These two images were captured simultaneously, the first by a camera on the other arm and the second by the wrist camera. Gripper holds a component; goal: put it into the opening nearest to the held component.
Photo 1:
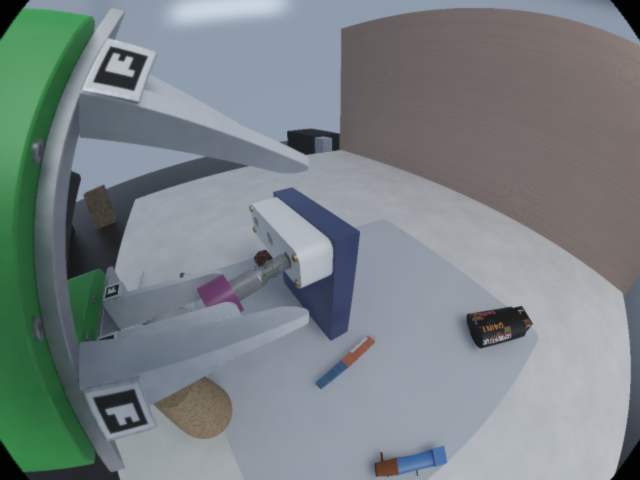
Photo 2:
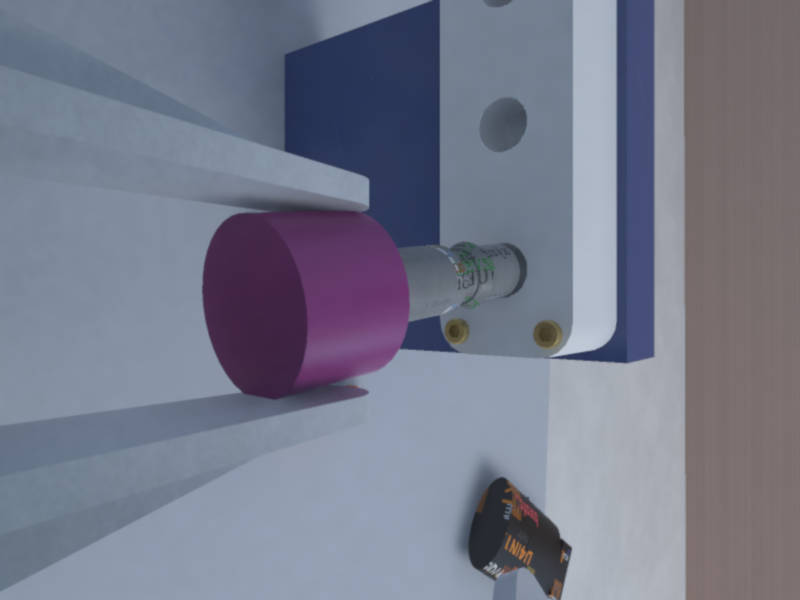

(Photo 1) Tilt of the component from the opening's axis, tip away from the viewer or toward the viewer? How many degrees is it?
Away, 1.3 deg
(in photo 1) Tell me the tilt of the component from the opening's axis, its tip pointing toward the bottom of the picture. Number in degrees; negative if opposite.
-9.4
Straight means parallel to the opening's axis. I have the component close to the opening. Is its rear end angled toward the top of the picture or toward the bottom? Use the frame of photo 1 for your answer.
Bottom
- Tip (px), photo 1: (285, 260)
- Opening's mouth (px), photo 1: (287, 260)
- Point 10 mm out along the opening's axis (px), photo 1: (275, 264)
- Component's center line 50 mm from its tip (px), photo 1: (227, 295)
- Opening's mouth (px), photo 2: (502, 270)
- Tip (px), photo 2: (498, 270)
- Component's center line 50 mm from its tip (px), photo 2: (329, 296)
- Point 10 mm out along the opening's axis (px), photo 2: (479, 268)
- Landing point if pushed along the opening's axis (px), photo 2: (502, 270)
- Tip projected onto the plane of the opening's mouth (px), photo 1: (287, 260)
